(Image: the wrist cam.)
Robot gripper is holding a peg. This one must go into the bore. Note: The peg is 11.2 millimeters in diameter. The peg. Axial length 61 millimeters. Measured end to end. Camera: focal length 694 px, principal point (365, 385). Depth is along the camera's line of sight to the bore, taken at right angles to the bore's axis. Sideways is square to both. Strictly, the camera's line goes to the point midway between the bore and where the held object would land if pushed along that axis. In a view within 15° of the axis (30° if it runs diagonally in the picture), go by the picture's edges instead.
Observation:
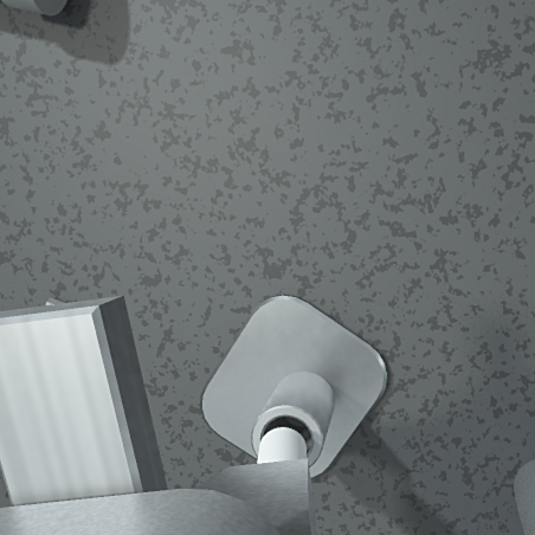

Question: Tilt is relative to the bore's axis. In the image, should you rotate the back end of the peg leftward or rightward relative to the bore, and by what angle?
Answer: Leftward, 8°
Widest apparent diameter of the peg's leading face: 39 px
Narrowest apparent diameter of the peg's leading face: 36 px
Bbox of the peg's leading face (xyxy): [263, 429, 302, 465]
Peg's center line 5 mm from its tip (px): (282, 456)
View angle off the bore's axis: 22°
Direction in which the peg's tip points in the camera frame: [-0.10, -0.29, 0.95]
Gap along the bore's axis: 4.8 mm
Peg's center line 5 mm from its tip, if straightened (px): (279, 455)
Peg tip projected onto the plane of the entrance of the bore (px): (286, 440)
